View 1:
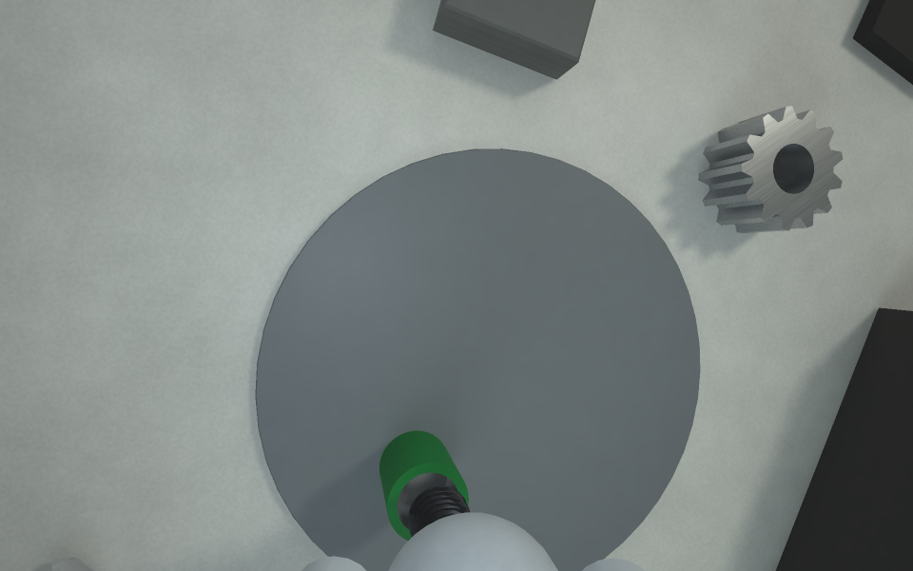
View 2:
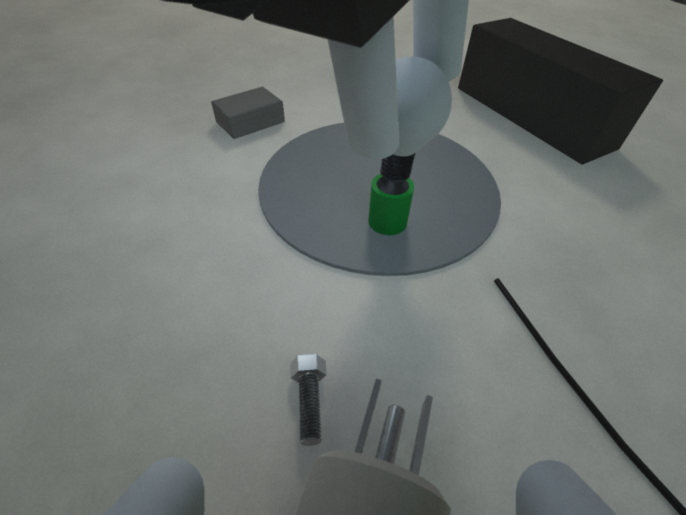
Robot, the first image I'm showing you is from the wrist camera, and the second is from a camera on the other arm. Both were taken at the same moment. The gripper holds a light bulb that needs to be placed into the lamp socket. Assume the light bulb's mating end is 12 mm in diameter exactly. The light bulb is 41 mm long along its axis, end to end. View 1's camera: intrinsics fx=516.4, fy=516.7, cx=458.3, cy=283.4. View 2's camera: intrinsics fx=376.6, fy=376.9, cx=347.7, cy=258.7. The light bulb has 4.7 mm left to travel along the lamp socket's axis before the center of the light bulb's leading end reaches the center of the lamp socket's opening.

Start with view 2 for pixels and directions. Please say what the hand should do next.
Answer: Tilt the light bulb's back end 2° left, pivoting on its leading end. Move the light bulb 0.9 mm toward the camera. Then push it straight in.
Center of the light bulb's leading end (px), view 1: [437, 513]
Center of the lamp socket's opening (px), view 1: [428, 503]
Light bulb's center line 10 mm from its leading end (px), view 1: [447, 543]
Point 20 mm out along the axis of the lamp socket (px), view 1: [449, 560]
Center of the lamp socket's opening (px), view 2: [392, 184]
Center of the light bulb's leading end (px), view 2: [395, 173]
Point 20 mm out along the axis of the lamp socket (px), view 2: [399, 138]
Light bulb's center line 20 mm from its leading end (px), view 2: [404, 126]
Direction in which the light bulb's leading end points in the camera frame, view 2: [-0.06, 0.63, 0.77]
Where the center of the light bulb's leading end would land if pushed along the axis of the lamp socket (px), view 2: [393, 183]
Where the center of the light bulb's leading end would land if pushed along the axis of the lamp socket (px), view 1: [433, 502]
